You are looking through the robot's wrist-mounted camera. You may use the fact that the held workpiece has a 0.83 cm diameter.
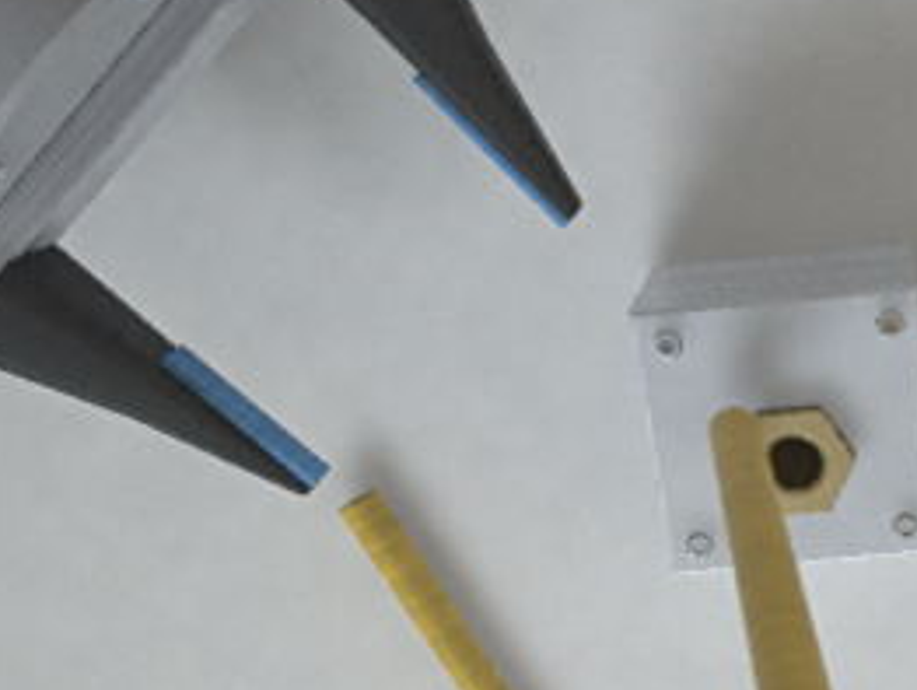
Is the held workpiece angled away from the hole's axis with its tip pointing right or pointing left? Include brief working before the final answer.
Tip at [733, 431]
50 mm back along its center line: [766, 570]
If it were straight, that would be at [709, 556]
The difference has a component of 57.7 px right
At about 7.86 px/mm, that's 57.7 / 7.86 = 7.3 mm
Its tail end leans asin(7.3 / 50) = 8° that way, so its tip points left
Answer: left
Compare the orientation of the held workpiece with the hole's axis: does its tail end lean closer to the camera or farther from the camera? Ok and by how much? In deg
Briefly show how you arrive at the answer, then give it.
Tip at [733, 431]
50 mm back along its center line: [766, 570]
If it were straight, that would be at [709, 556]
The difference has a component of 8.5 px farther from the camera
At about 7.16 px/mm, that's 8.5 / 7.16 = 1.2 mm
Its tail end leans asin(1.2 / 50) = 1° that way, so its tip points closer to the camera
Answer: 1 degree farther
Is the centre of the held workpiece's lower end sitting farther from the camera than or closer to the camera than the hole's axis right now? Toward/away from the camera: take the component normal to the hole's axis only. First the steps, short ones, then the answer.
Tip at [733, 431], hole at [794, 465]
Gap along the axis ≈ 2.1 mm
Pushed straight in, it lands at [734, 427]
Its miss has a component of 29.2 px closer to the camera
Scale that way ≈ 5.9 px/mm
Offset = 29.2 / 5.9 = 4.9 mm
Answer: closer
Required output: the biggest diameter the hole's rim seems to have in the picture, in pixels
58
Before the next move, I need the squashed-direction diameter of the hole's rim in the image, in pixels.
55
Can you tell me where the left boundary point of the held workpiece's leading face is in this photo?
[708, 429]
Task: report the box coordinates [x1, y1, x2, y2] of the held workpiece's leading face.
[707, 406, 759, 455]
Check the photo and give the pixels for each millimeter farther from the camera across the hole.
5.8
